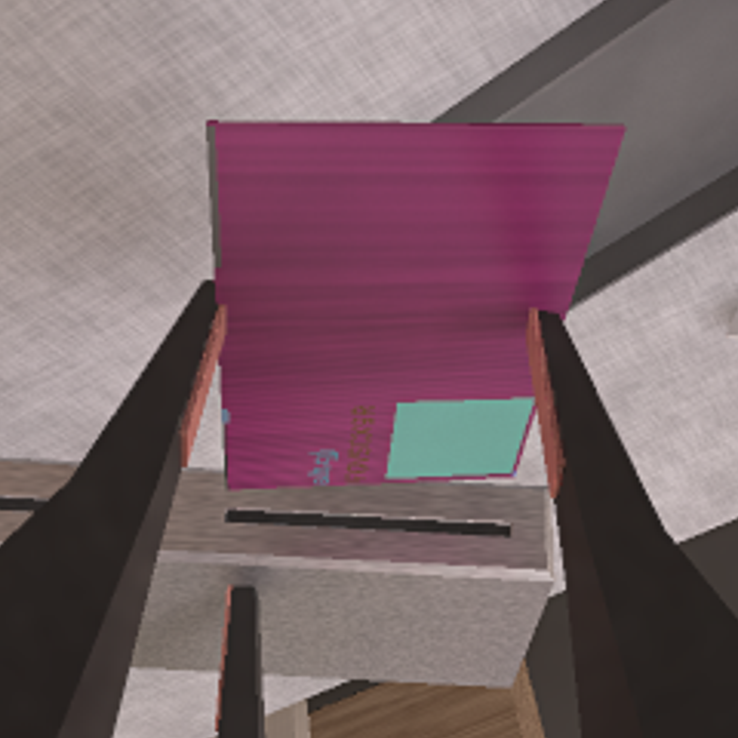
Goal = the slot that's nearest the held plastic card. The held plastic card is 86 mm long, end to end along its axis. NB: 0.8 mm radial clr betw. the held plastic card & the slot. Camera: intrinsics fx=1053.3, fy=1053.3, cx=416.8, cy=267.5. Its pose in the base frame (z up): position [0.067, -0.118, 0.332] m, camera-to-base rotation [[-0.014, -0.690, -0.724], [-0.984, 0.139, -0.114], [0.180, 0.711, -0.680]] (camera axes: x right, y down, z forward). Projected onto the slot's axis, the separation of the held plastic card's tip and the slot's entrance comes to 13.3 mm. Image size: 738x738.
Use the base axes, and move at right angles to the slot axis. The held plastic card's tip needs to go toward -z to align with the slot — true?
no

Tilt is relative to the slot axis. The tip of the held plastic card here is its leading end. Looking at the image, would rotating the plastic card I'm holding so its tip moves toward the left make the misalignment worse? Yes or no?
Yes

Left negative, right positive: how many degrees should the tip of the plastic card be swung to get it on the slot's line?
4°

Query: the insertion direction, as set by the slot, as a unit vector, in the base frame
[-0.99, 0.02, -0.14]

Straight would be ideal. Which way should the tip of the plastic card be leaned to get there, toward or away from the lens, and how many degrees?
Away from the lens, 7°

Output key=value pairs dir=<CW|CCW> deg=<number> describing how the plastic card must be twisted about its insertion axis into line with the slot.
dir=CW deg=8

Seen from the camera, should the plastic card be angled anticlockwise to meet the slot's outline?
No

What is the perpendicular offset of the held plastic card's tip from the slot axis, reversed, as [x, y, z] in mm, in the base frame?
[-0.3, 1.3, 2.3]

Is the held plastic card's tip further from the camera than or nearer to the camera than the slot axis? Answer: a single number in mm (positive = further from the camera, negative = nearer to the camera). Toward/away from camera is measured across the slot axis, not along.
2

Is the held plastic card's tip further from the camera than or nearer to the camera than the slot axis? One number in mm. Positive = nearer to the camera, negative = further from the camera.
-2

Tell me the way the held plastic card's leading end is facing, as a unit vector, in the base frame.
[-0.99, 0.11, -0.03]

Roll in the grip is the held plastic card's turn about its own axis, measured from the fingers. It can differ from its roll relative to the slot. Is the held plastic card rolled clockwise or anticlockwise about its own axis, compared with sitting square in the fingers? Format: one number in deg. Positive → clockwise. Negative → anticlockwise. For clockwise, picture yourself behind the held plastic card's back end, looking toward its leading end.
-8
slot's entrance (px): [368, 522]
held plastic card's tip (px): [372, 482]
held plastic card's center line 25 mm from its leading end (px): [383, 404]
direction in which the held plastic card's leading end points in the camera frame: [-0.10, 0.68, 0.73]
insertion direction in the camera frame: [-0.03, 0.58, 0.81]
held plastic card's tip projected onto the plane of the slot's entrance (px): [373, 510]
